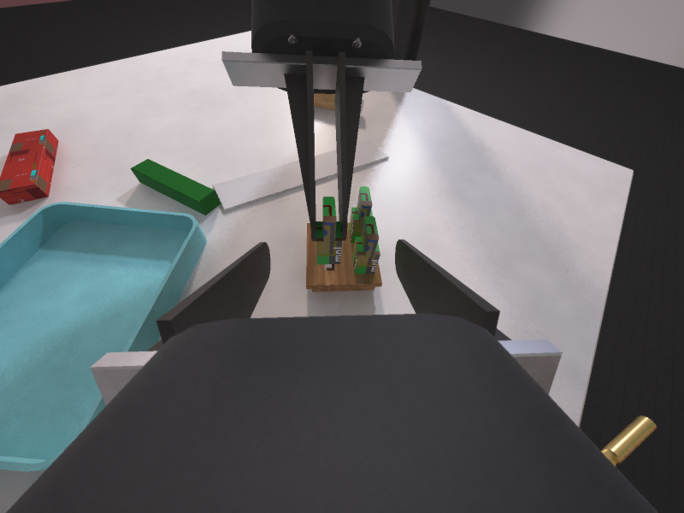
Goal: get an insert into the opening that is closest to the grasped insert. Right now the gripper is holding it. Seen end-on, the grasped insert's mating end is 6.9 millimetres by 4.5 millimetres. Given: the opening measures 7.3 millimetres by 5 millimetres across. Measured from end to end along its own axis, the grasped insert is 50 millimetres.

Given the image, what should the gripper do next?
Move the insert 2 mm to the right and 5 mm away from the viewer. Then guide it straight in.

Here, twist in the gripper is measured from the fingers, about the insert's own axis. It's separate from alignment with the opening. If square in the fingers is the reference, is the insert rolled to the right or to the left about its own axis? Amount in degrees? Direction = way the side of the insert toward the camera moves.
Hard to tell from this view: probably between 20.0° left and 8.0° right. I'd look again from closer, or from another side.

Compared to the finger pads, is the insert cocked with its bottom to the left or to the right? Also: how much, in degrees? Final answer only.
0.0°

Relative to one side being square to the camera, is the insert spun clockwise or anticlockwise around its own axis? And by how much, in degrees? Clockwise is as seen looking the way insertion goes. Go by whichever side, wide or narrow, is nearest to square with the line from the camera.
Hard to tell from this view: probably between 9.0° clockwise and 20.0° anticlockwise. I'd look again from closer, or from another side.
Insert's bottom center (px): (327, 265)
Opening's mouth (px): (330, 265)
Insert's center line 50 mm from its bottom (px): (329, 209)
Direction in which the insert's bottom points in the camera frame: [-0.06, 0.59, 0.81]
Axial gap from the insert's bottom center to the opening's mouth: 7 mm
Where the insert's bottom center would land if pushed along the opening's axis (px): (327, 271)
